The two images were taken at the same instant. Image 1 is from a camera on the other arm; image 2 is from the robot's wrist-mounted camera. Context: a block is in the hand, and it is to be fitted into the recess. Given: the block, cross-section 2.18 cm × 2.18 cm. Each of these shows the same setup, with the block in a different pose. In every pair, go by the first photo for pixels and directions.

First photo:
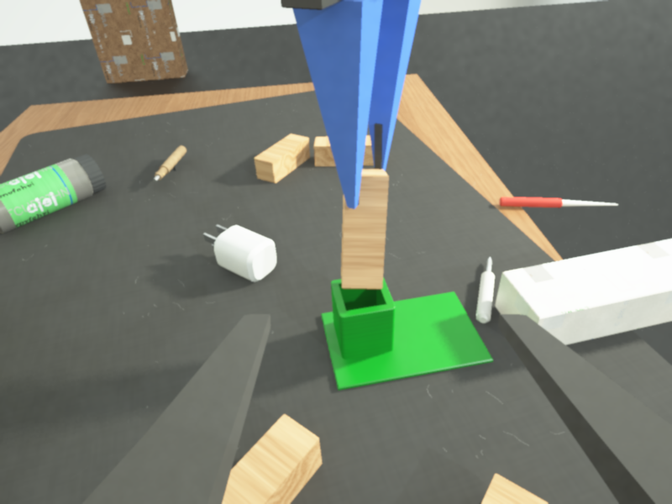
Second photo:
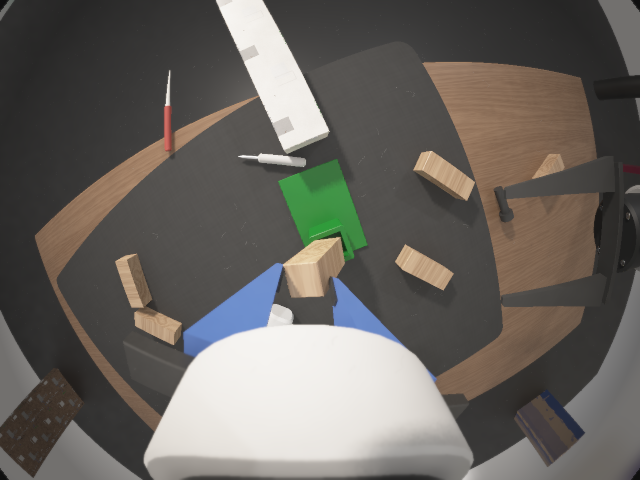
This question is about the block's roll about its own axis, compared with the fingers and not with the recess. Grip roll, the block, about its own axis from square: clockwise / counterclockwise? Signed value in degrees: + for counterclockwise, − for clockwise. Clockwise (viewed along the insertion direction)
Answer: +29
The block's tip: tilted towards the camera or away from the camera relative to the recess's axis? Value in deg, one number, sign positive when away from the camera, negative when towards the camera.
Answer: -20
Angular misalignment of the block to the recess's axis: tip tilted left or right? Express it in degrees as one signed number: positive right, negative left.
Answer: -3
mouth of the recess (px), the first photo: (361, 293)
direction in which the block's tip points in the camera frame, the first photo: [-0.02, 0.95, 0.31]

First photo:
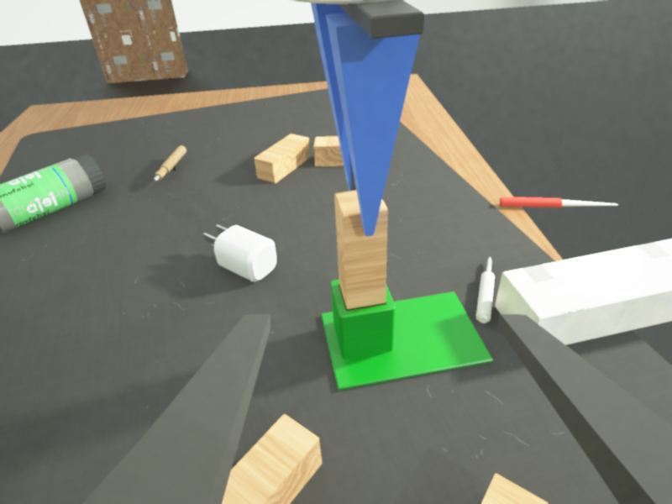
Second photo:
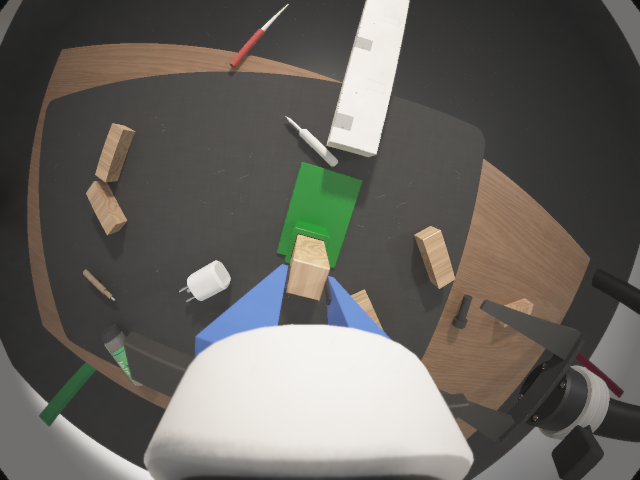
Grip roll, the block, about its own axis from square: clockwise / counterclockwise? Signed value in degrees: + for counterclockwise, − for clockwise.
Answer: 0
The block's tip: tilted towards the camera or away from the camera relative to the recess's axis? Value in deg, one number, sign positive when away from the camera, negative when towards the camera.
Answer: 0
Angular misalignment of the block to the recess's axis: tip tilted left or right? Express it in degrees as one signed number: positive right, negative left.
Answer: 0
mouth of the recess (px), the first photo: (361, 293)
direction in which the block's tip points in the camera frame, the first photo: [0.05, 0.79, 0.61]

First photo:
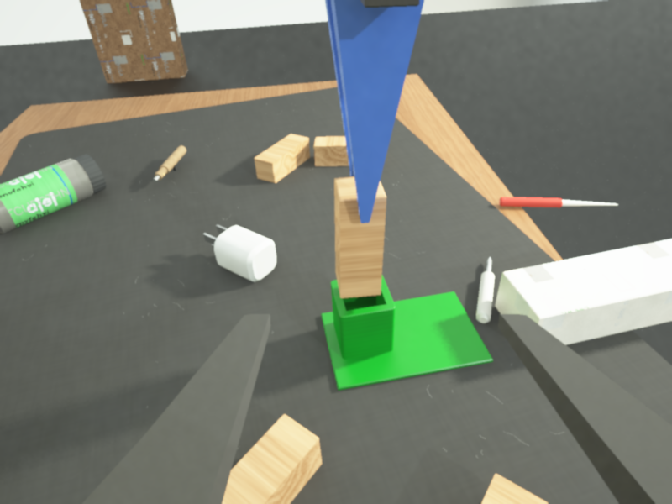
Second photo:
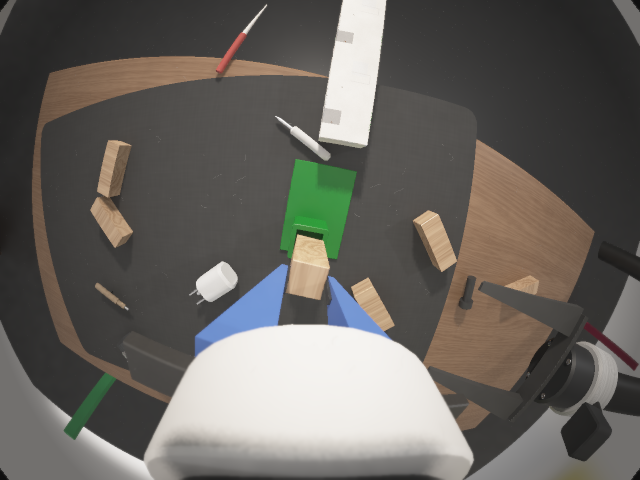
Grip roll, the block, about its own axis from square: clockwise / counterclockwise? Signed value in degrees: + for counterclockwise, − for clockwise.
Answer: +2
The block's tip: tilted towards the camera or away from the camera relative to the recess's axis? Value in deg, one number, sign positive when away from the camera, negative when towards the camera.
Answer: 0
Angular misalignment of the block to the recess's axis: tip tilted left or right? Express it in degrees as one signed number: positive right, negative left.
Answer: -2
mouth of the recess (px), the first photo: (361, 293)
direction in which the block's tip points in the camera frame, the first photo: [0.01, 0.80, 0.61]

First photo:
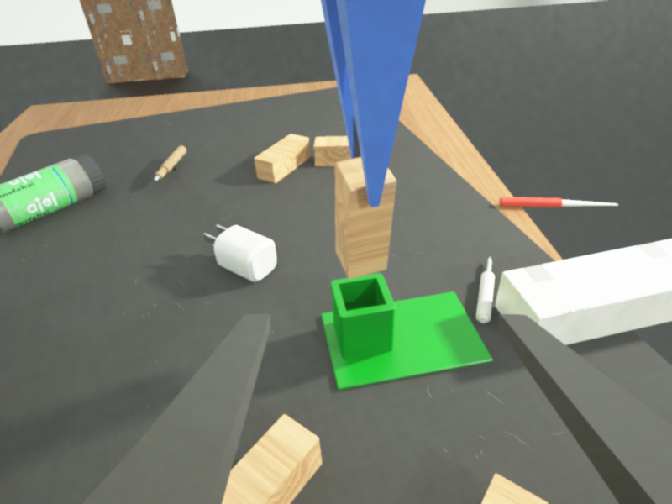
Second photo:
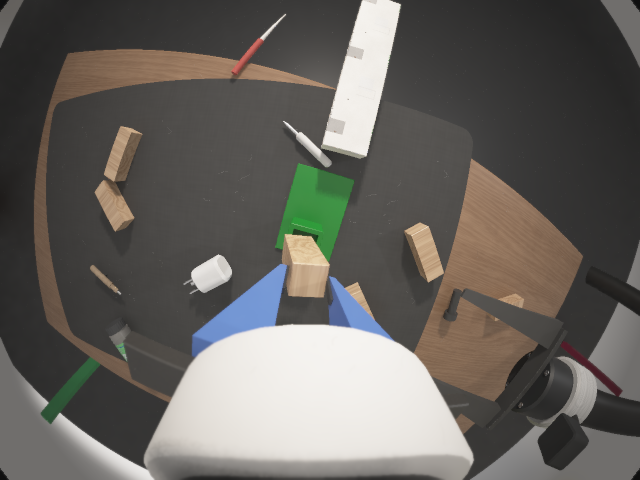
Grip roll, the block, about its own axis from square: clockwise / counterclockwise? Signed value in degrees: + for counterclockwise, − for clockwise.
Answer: +8
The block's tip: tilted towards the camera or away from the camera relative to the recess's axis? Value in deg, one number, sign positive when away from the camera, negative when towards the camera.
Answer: +9
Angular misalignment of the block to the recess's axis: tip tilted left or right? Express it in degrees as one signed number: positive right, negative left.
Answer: -3
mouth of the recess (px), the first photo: (361, 293)
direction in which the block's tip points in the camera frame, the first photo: [0.01, 0.68, 0.73]

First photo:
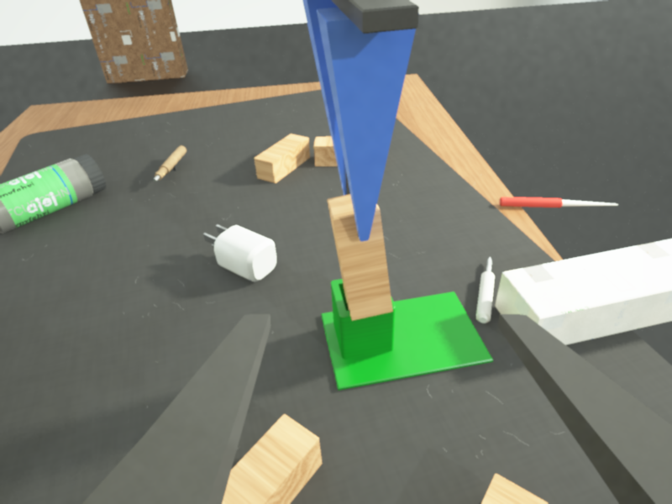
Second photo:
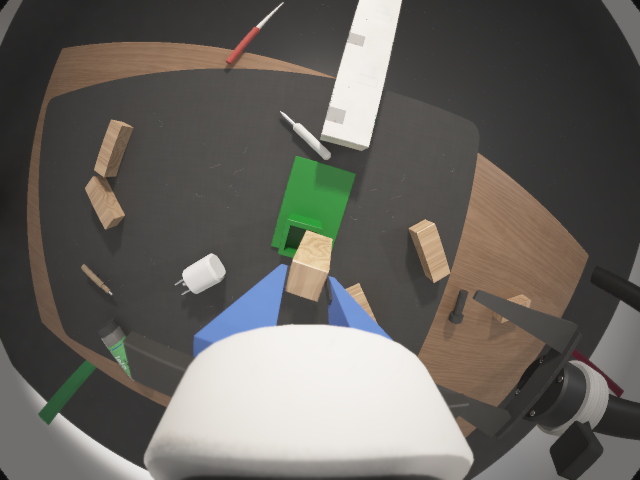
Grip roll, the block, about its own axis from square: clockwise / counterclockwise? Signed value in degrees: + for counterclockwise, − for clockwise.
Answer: -2
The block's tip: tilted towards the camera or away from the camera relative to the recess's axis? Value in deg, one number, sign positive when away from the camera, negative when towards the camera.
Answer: -5
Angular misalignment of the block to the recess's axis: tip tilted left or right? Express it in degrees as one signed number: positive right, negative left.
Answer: +7
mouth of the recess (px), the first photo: (361, 293)
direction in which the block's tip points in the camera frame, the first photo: [0.16, 0.83, 0.54]
